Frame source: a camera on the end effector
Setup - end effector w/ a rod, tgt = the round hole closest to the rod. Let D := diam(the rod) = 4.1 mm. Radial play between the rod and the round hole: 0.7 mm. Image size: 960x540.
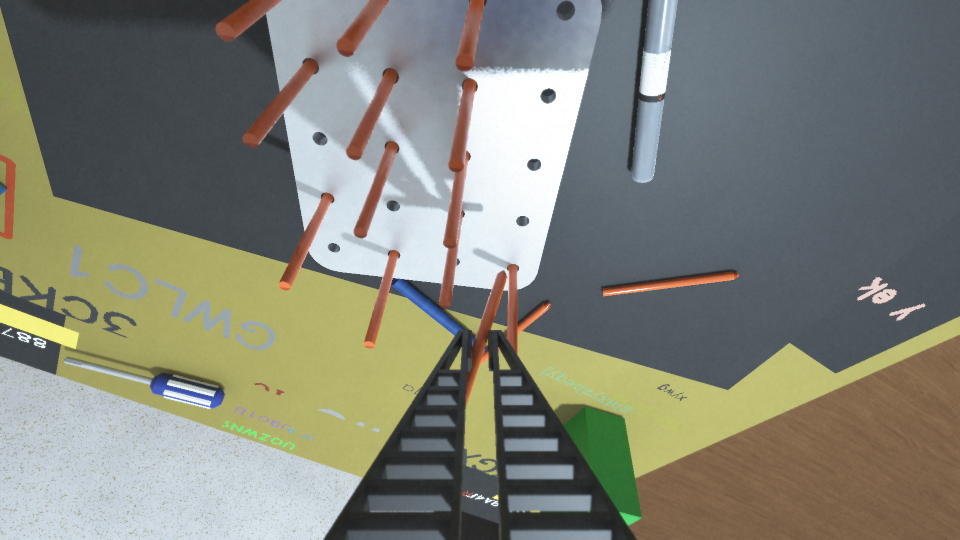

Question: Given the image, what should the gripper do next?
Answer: Tilt the rod's rear end 13° right and 9° towards the camera, pivoting on its leading end. Move the rod 7.2 mm right. Then push it straight in.

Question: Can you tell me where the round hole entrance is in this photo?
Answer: [522, 221]

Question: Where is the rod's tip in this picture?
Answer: [503, 271]

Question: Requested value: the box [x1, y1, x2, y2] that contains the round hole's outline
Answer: [516, 215, 529, 226]

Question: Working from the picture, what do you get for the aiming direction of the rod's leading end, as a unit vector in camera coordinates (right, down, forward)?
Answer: [0.28, -0.76, 0.58]

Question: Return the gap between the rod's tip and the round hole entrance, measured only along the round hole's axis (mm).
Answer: 30.2 mm

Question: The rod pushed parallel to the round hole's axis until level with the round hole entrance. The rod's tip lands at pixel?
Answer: [505, 221]

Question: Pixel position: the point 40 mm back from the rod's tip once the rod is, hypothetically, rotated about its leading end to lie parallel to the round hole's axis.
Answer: [500, 359]

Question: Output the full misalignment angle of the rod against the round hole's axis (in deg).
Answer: 16°

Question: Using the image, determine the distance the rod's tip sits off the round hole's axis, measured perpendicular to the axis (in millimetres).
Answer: 7.2 mm
